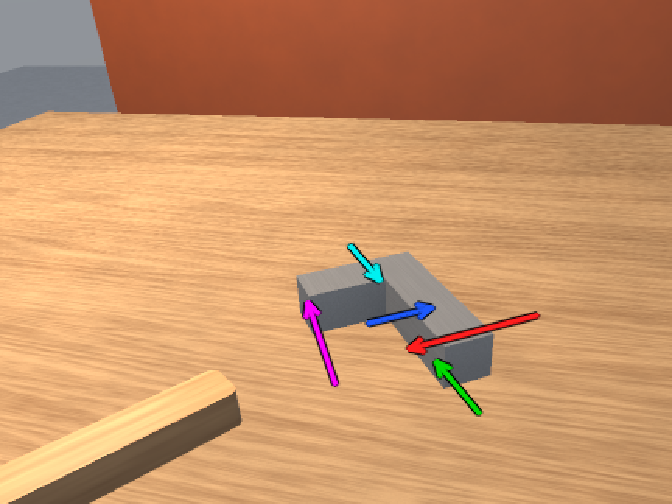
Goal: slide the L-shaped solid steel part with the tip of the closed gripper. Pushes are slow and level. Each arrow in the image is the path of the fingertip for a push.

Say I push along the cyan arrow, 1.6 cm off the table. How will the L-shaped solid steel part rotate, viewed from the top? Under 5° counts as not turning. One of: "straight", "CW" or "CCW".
straight
